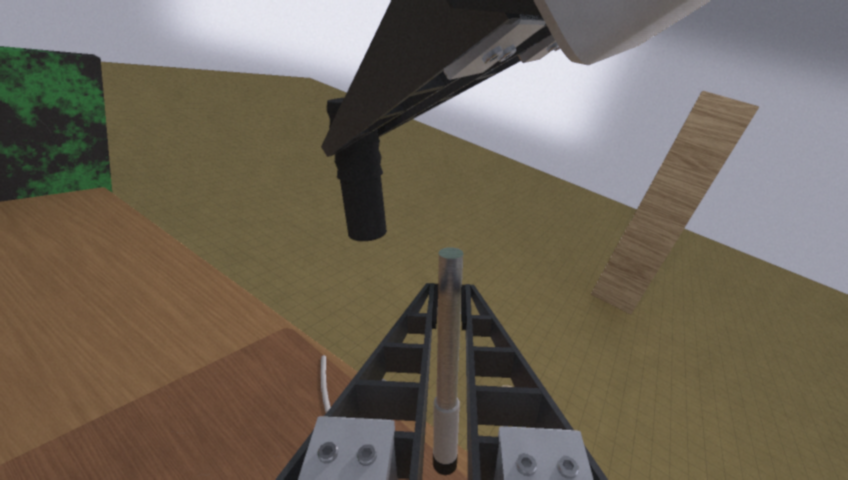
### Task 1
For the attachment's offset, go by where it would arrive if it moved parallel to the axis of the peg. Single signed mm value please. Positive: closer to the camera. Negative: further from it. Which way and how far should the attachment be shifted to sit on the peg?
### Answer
16.6
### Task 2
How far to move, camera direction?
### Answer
16.6 mm toward the camera.
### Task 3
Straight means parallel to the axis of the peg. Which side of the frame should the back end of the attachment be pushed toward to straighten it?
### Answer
Right
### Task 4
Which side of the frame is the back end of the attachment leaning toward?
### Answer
Left
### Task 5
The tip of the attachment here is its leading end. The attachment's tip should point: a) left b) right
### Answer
a
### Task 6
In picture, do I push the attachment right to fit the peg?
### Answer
Yes
